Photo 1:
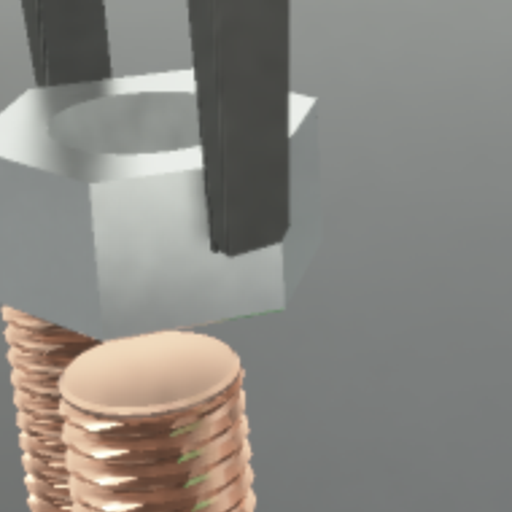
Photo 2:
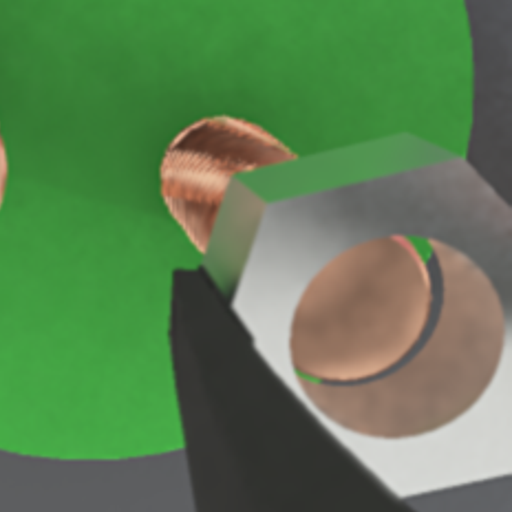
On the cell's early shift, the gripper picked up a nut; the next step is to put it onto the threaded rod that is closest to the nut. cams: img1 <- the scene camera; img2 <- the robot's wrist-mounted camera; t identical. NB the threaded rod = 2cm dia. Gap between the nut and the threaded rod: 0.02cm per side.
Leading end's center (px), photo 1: (158, 269)
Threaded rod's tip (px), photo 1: (149, 367)
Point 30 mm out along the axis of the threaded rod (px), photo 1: (121, 104)
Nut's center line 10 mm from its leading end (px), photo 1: (151, 183)
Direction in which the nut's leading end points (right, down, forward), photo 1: [-0.02, 0.94, 0.35]
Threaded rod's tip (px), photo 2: (345, 303)
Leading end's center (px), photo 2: (346, 295)
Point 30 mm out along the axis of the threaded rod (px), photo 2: (427, 387)
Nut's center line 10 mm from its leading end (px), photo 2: (374, 319)
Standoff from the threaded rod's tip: 10 mm
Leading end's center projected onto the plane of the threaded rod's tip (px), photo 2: (324, 273)
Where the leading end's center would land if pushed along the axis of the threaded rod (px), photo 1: (167, 350)

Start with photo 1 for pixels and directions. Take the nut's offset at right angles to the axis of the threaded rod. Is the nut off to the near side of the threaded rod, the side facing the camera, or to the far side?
far

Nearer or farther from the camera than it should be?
farther

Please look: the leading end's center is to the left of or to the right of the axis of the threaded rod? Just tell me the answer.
Right

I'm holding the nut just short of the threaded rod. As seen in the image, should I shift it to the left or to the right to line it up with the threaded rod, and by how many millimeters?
To the left, 2 mm

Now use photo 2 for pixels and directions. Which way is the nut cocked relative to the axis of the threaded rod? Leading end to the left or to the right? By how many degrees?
1° left
